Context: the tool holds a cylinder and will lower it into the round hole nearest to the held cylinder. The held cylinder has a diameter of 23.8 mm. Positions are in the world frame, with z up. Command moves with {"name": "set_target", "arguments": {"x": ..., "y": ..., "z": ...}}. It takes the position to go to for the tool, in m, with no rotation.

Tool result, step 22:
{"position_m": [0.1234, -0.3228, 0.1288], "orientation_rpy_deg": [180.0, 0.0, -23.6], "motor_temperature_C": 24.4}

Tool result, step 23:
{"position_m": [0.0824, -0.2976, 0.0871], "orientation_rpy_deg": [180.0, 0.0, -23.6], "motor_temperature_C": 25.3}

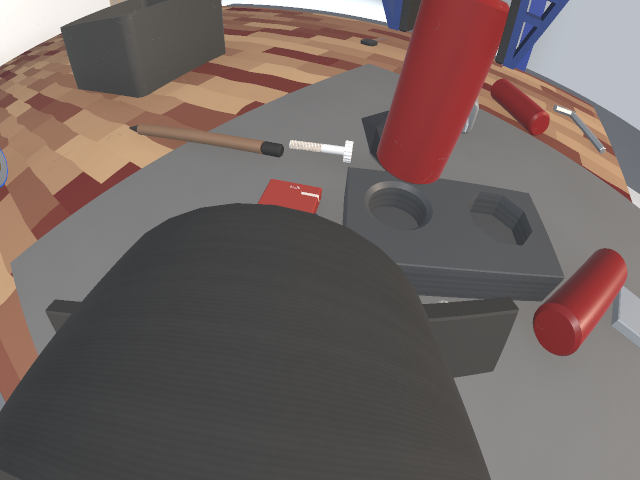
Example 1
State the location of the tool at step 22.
[0.1234, -0.3228, 0.1288]
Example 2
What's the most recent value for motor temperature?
25.3 C
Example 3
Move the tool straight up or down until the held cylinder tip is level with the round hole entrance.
{"name": "set_target", "arguments": {"x": 0.0824, "y": -0.2976, "z": 0.0659}}
